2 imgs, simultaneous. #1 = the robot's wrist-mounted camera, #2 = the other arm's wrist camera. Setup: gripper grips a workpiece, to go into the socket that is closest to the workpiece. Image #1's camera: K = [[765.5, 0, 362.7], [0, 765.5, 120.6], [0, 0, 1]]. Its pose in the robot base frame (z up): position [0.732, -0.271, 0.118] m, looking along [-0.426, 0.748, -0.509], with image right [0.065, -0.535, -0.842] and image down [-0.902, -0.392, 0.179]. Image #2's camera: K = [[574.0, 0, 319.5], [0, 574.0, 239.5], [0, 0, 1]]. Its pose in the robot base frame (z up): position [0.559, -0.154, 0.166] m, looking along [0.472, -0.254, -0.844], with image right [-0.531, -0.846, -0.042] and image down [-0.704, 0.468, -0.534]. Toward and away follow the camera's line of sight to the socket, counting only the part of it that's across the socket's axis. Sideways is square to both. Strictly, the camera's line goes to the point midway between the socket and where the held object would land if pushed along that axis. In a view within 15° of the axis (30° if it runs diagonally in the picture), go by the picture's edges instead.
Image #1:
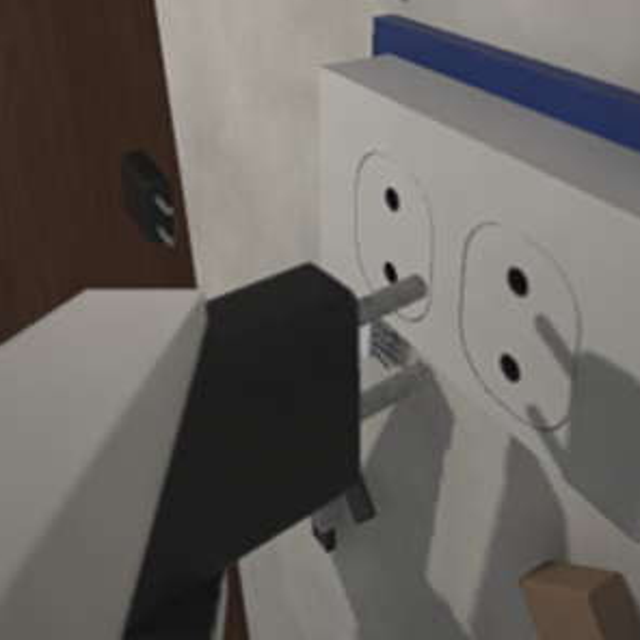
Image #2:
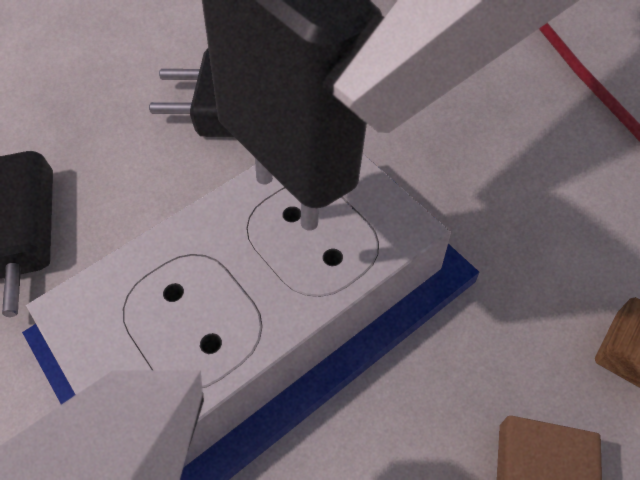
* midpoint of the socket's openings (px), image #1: (513, 326)
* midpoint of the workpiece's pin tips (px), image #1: (419, 331)
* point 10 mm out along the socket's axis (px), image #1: (472, 343)
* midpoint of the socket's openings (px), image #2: (311, 235)
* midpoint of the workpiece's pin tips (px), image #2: (286, 201)
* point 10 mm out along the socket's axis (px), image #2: (309, 215)
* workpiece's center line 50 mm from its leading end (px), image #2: (284, 31)
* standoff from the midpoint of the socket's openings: 18.1 mm
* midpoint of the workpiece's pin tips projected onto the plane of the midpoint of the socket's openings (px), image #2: (292, 239)
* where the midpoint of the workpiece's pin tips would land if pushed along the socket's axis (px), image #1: (496, 301)
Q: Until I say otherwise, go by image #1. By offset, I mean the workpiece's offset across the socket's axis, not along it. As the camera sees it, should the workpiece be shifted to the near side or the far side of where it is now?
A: the near side
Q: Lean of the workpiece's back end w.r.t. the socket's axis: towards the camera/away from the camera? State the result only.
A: towards
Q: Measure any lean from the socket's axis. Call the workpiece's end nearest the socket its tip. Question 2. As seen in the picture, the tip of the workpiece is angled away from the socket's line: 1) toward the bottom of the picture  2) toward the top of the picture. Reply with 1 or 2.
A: 2
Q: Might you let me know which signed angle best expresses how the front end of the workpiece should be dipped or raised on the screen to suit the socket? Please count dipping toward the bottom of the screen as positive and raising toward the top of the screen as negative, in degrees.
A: +4°
